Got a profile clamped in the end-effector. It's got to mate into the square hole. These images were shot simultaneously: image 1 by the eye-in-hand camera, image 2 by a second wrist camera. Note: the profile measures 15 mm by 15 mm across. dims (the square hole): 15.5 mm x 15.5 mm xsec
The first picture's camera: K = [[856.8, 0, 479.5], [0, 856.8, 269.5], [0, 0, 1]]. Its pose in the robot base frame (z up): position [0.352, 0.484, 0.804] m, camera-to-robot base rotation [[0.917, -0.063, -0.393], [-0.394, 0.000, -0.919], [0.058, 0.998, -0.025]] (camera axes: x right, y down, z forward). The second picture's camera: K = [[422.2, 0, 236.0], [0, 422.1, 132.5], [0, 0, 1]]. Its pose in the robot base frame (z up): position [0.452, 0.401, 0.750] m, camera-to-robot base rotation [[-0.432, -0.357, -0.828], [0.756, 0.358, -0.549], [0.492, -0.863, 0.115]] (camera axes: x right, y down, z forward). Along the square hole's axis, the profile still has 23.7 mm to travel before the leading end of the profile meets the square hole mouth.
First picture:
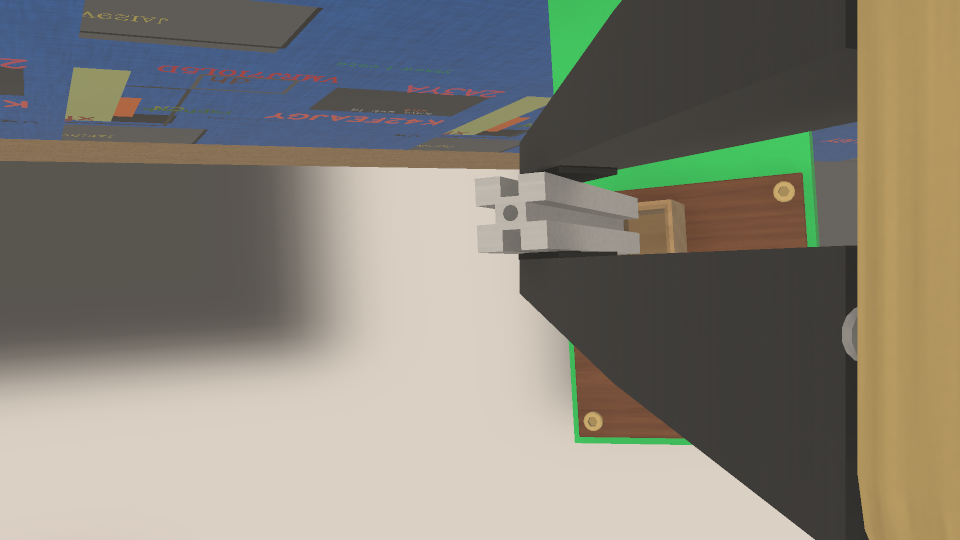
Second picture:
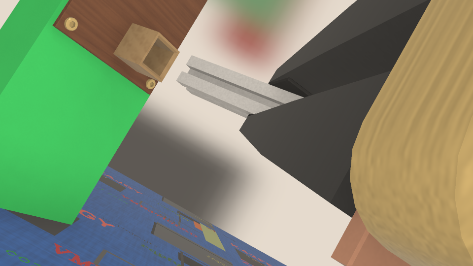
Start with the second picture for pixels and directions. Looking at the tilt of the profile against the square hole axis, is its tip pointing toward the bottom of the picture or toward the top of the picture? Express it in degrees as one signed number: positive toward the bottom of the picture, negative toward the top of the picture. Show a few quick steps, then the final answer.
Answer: Tip at (191, 74)
30 mm back along its center line: (236, 93)
If it were straight, that would be at (235, 92)
The difference has a component of 0.3 px toward the bottom of the picture
At about 2.12 px/mm, that's 0.3 / 2.12 = 0.1 mm
Its tail end leans asin(0.1 / 30) = 0° that way
=> 0
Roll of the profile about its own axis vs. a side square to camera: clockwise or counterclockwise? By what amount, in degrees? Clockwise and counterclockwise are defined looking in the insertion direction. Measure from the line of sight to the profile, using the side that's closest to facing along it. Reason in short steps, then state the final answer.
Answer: Across its tip, its midline runs from (183, 87) to (198, 62)
Square to the camera, that would run from (186, 88) to (196, 61)
So it's rolled about 15° clockwise
=> Clockwise, 15°
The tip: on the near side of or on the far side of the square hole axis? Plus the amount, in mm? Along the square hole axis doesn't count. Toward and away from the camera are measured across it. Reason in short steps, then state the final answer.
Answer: The second picture: tip at (191, 74), square hole at (160, 58)
The first picture: tip at (611, 227), square hole at (639, 236)
Let g be the gap along the axis, d the offset away from the second picture's camera, and s the offset downward in the second picture
s ≈ 2.1 mm
In the second picture it looks 17.5 mm out along the axis: 0.69 g + 0.73 d = 17.5
In the first picture it looks 7.7 mm out along the axis: 0.22 g + 0.86 d + 0.46 s = 7.7
Solving: g = 23.4 mm, d = 1.8 mm
=> Far side, 1.8 mm
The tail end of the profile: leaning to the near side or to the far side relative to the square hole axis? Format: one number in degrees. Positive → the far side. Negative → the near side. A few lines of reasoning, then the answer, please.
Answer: Tip at (191, 74)
30 mm back along its center line: (236, 93)
If it were straight, that would be at (235, 92)
The difference has a component of 1.0 px to the far side
At about 1.23 px/mm, that's 1.0 / 1.23 = 0.8 mm
Its tail end leans asin(0.8 / 30) = 2° that way, so its tip points to the near side
=> 2
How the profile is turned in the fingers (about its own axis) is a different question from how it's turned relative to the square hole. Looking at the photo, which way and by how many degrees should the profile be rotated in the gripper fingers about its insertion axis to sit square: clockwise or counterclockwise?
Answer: clockwise, 3°
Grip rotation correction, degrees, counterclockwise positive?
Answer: -3°
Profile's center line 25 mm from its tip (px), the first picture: (583, 223)
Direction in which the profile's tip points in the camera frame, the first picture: [0.42, 0.00, 0.91]
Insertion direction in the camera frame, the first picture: [0.39, 0.00, 0.92]
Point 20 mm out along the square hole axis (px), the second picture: (185, 68)
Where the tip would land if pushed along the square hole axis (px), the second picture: (161, 62)
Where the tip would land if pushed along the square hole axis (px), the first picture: (631, 231)
